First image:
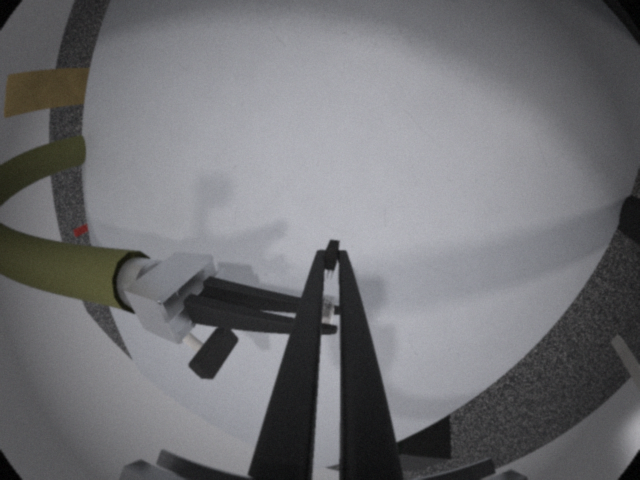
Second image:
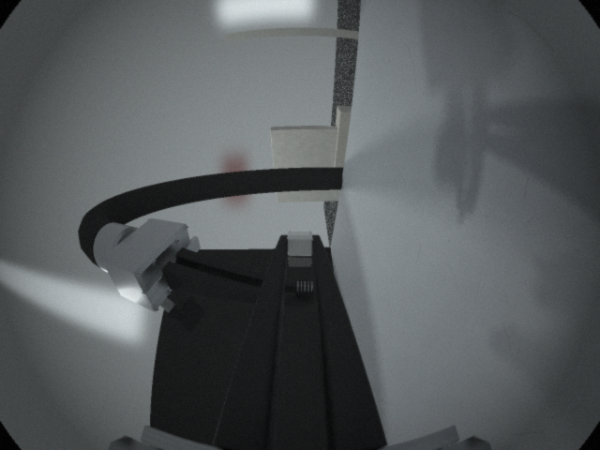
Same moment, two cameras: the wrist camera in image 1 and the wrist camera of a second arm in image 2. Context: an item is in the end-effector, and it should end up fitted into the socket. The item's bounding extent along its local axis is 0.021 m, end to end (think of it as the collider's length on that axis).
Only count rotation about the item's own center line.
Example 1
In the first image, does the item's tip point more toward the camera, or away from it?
away

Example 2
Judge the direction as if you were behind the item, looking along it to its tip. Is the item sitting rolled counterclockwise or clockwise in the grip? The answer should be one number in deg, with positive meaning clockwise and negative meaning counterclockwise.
+10

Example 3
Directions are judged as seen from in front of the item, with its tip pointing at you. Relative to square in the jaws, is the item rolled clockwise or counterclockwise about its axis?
counterclockwise

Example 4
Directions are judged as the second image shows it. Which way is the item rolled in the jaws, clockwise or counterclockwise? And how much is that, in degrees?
10 degrees counterclockwise

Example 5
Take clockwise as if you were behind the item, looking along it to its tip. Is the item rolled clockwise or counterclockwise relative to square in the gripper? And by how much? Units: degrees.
10 degrees clockwise
